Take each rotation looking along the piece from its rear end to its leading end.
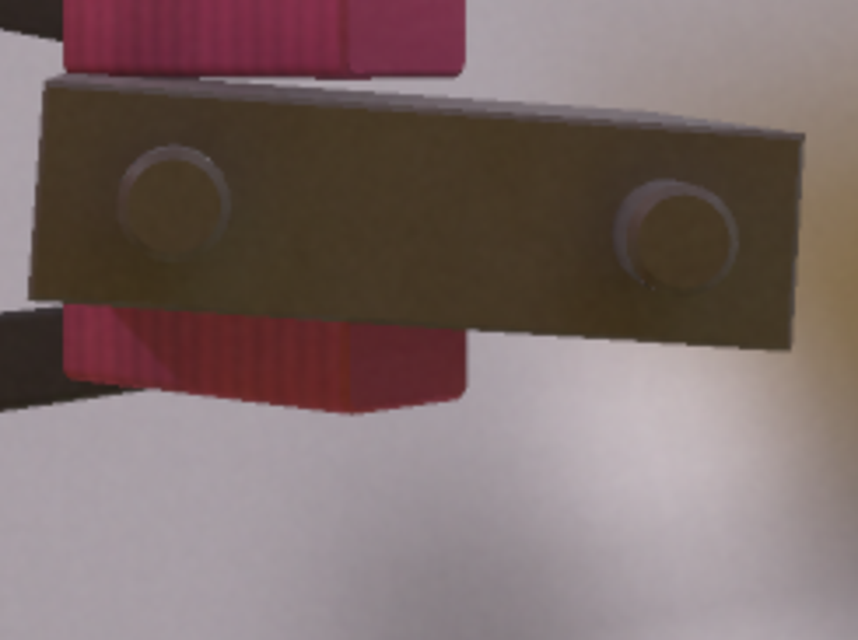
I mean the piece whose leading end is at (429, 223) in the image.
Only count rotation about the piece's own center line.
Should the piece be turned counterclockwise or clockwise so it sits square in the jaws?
Clockwise
